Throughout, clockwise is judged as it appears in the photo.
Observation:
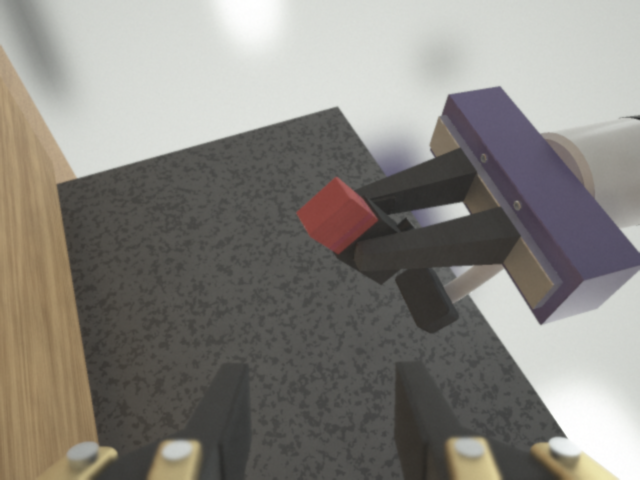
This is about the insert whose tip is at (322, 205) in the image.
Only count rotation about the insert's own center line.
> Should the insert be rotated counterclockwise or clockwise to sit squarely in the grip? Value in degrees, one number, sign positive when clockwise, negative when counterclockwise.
+8.7
